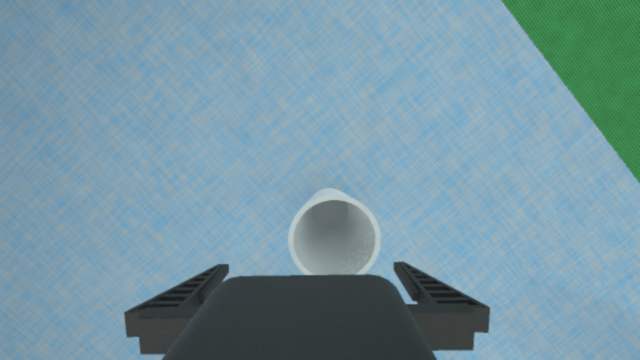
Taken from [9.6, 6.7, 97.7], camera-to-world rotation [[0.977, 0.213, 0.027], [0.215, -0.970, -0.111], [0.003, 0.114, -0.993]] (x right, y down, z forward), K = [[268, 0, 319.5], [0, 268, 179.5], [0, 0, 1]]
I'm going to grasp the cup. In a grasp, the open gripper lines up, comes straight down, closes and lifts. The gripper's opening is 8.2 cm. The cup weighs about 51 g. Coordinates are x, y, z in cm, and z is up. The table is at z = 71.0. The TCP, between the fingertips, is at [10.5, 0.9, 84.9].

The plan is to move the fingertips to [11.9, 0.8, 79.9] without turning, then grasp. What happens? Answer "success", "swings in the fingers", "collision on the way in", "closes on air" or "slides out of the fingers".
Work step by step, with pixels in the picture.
Open fingertips: [274, 241] and [393, 240]
Their height above the table: 8.9 cm
Way in: clear.
The fingers overlap it by 0.5 cm from their tips.
Width at the pads: 6.1 cm
Once gripped, the pads press on it head-on.
Weight: about 51 g
Center of mass: [331, 221], 0.4 cm horizontally from the middle of where it's gripped
The pads can hold that.
Answer: success

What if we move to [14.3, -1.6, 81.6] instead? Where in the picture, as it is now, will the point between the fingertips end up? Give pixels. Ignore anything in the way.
[362, 293]

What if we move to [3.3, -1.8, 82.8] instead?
[182, 269]

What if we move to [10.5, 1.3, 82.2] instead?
[314, 240]

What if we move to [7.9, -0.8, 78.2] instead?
[276, 243]
